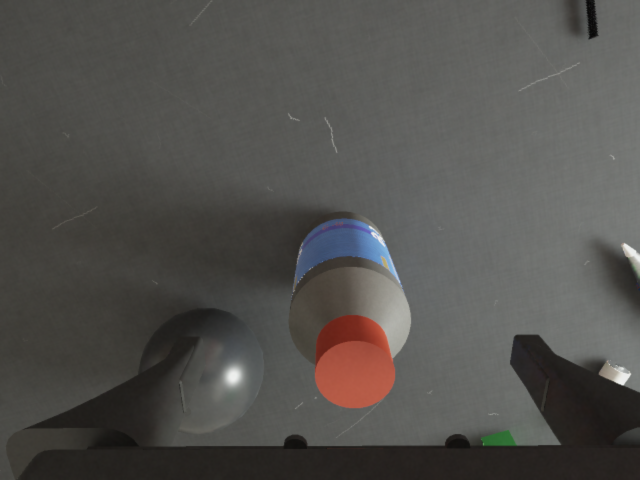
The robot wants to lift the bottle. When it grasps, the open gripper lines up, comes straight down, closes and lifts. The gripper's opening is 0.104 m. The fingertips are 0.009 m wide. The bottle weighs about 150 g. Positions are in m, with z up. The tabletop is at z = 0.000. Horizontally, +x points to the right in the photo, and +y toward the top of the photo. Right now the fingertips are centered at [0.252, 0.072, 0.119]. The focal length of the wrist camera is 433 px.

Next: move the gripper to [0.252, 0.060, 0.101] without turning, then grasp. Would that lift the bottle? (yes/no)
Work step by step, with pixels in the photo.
Open fingertips: [220, 349] and [488, 348]
Their height above the table: 0.101 m
Way in: clear.
The fingers overlap it by 0.018 m from their tips.
Width at the pads: 0.027 m
Once gripped, the pads press on it head-on.
Weight: about 150 g
Center of mass: [346, 289], 0.001 m horizontally from the middle of where it's gripped
The pads can hold that.
Answer: yes

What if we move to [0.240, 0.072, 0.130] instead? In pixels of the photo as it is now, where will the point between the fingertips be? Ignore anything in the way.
[323, 369]

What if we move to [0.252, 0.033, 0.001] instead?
[342, 294]

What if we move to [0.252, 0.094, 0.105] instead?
[356, 272]

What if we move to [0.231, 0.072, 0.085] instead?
[301, 302]

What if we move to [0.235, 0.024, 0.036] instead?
[314, 337]

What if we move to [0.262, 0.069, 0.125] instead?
[389, 368]

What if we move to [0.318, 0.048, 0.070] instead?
[492, 335]
